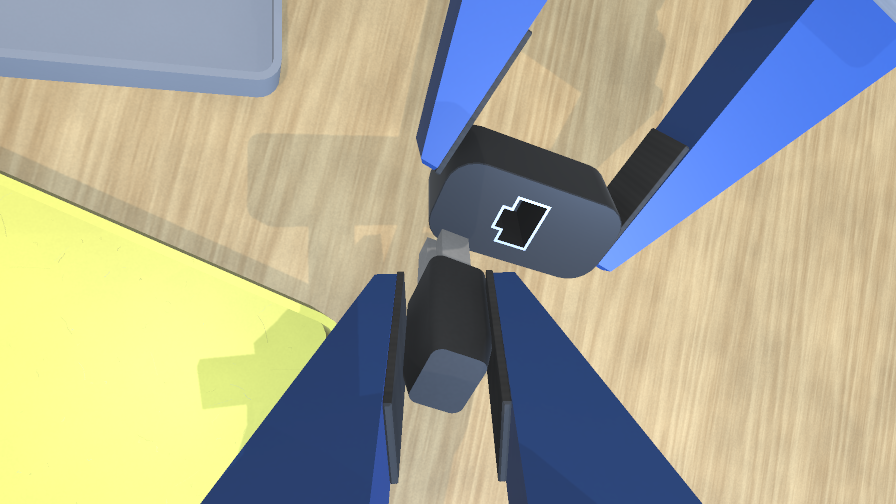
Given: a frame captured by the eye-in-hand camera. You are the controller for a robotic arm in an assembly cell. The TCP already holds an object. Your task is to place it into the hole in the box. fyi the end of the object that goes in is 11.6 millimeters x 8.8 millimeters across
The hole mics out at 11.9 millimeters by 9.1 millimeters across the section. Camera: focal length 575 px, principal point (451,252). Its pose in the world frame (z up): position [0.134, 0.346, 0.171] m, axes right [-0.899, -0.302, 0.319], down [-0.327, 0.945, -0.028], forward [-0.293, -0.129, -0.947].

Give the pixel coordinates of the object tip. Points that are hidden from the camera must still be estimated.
(445,253)
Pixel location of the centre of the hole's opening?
(521,224)
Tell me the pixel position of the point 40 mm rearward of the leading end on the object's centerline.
(447,373)
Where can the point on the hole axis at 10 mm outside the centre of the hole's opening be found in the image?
(527,251)
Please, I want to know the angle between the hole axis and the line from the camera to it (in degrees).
37°
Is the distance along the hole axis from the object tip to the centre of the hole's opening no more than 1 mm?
yes
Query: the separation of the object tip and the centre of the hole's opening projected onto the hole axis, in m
0.0009 m
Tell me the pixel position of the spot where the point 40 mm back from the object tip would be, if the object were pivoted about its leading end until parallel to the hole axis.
(449,393)
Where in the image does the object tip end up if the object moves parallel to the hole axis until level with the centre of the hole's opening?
(444,250)
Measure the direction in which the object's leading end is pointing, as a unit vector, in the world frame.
[-0.06, -0.60, -0.80]
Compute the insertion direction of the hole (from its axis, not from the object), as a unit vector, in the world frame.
[0.00, -0.68, -0.73]
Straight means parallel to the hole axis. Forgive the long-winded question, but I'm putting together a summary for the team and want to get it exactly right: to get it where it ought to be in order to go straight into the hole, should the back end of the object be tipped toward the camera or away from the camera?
Away
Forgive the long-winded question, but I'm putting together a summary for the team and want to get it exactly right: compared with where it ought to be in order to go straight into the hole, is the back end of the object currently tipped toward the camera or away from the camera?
Toward
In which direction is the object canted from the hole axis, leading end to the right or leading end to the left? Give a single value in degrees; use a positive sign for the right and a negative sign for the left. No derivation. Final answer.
0
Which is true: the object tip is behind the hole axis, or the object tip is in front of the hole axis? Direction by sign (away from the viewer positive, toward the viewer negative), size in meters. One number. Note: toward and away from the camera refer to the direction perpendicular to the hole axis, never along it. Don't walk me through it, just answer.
0.0050
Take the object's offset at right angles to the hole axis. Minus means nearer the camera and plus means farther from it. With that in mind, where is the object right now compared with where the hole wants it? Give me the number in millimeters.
+5.0 mm
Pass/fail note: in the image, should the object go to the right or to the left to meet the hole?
To the right
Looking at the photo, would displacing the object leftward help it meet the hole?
No
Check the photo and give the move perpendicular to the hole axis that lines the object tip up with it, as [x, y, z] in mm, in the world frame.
[-12.5, -10.4, 9.7]
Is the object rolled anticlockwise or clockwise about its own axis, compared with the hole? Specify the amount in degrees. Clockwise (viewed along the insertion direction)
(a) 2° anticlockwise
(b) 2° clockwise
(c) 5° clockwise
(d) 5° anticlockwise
b
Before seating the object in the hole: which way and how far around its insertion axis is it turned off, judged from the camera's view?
clockwise 2°
